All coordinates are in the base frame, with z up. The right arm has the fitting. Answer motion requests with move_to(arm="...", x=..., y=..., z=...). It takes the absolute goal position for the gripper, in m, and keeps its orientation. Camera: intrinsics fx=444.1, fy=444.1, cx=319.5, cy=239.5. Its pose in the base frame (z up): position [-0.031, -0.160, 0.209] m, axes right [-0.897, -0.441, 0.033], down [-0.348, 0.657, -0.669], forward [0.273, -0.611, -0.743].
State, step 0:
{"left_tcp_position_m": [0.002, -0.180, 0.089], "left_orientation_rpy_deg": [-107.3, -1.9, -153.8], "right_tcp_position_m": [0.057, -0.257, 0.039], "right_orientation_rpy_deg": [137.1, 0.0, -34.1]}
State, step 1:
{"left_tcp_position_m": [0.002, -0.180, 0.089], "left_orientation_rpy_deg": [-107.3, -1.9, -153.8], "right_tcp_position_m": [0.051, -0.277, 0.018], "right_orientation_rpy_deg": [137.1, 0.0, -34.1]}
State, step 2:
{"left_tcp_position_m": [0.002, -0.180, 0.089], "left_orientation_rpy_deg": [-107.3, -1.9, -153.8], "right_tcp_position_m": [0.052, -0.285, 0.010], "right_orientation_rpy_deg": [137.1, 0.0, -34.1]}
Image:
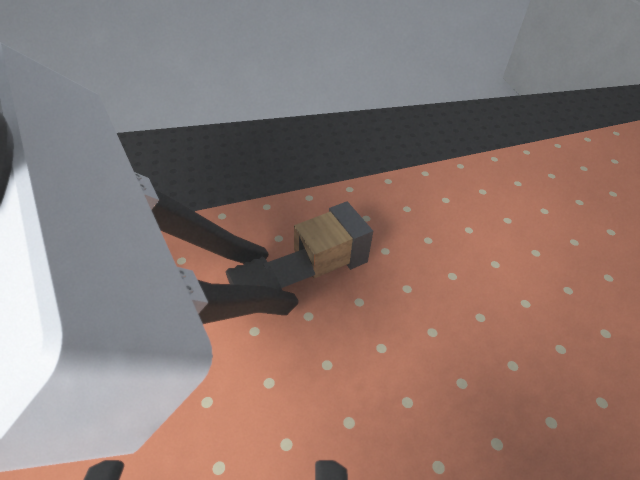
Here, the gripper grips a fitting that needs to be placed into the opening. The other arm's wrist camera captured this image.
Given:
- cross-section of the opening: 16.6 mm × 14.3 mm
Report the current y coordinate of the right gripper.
-0.285
